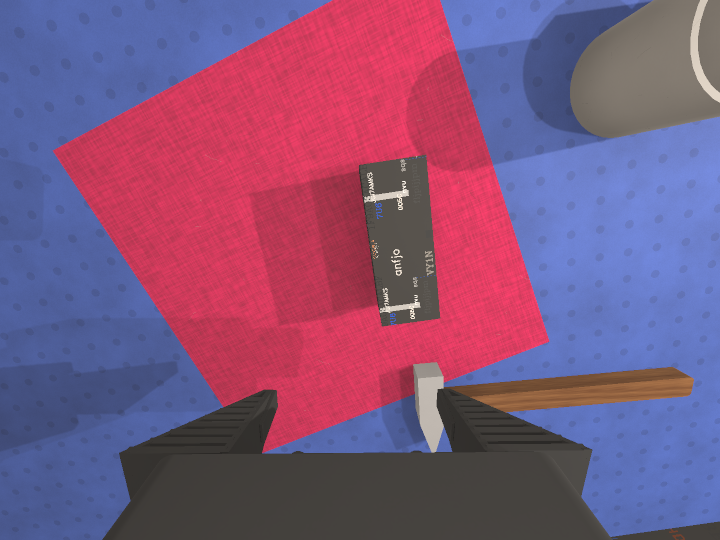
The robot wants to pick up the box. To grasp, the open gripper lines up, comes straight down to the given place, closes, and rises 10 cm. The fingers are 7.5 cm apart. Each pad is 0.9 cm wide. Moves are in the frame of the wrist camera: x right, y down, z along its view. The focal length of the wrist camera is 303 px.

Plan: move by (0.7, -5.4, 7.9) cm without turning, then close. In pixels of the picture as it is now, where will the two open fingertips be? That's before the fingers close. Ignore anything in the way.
(316, 277) and (418, 277)

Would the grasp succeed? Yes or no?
No

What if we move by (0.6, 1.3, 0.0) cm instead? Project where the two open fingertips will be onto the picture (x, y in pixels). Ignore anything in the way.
(290, 426) and (449, 425)

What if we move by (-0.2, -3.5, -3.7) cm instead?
(243, 342) and (458, 342)
